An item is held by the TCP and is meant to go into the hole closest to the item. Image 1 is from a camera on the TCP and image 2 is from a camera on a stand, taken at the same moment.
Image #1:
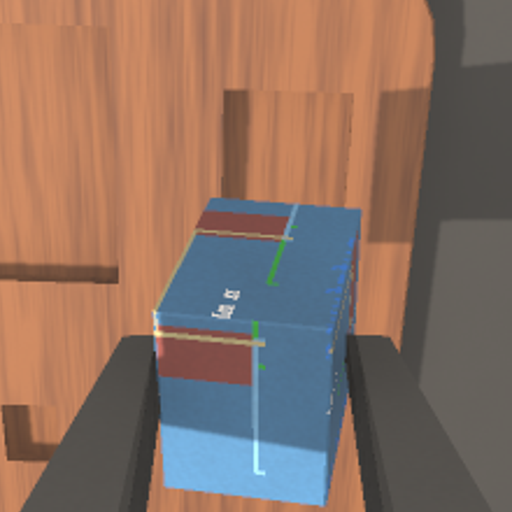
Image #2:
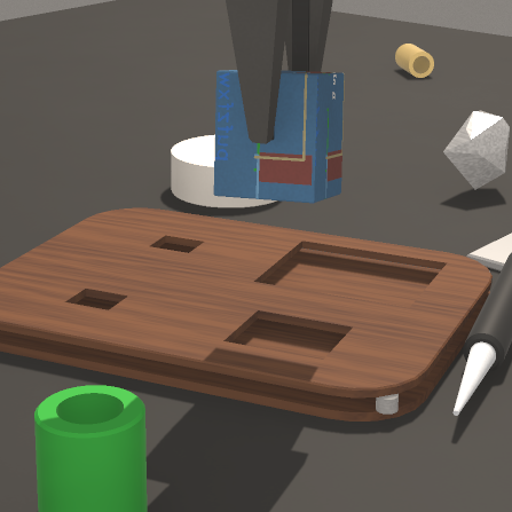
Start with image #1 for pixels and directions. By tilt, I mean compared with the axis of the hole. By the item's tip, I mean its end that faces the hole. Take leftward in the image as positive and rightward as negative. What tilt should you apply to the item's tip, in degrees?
11°

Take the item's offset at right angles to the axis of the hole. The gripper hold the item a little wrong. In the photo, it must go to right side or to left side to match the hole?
Right side

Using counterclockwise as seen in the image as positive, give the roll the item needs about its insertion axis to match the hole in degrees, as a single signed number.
-2

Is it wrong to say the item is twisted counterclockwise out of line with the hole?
No

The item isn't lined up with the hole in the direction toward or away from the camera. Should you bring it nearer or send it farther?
Nearer

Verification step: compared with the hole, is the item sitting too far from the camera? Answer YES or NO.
YES

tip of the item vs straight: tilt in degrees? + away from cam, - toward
-2°
